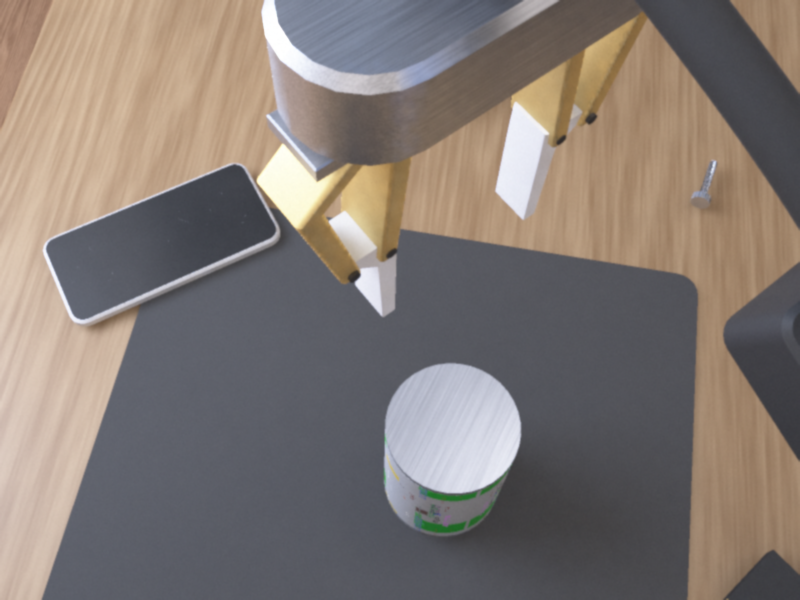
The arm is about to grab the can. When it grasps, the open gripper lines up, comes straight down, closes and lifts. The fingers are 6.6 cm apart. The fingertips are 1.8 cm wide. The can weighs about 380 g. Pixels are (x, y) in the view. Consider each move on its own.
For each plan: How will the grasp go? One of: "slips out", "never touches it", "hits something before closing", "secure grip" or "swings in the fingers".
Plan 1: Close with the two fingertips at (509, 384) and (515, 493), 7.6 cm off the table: slips out
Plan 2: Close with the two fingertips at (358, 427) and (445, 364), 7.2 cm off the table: slips out
